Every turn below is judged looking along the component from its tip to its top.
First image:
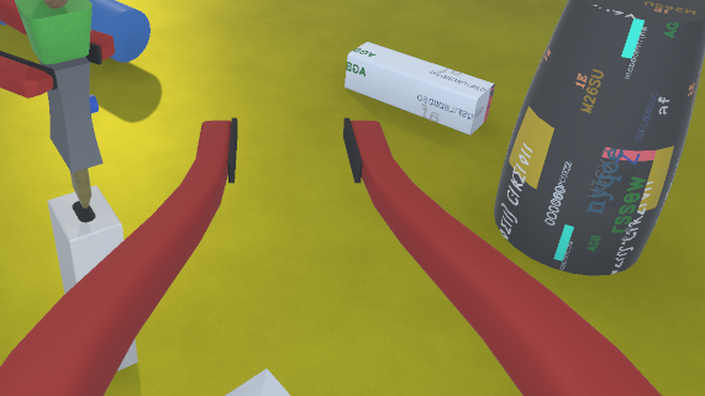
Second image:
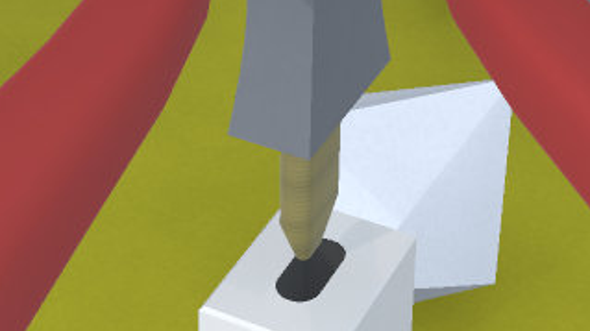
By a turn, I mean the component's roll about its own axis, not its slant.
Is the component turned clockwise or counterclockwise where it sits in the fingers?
Counterclockwise

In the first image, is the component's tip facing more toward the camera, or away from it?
Away

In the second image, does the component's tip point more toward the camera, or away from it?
Away
